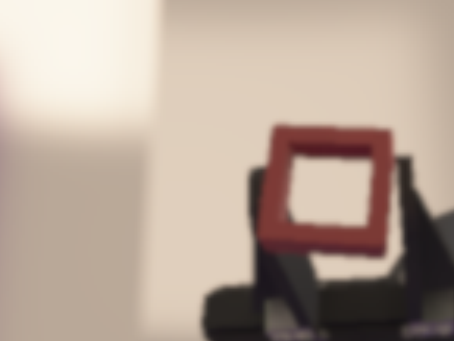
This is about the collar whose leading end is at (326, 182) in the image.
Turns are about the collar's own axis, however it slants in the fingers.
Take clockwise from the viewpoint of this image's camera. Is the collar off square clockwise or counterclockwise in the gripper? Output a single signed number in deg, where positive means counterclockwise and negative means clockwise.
-8
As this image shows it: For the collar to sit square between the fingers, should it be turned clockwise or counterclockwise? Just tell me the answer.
Counterclockwise
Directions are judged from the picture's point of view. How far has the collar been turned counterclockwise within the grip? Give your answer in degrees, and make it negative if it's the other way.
-8
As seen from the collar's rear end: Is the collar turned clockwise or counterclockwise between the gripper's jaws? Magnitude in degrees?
Counterclockwise, 8 deg
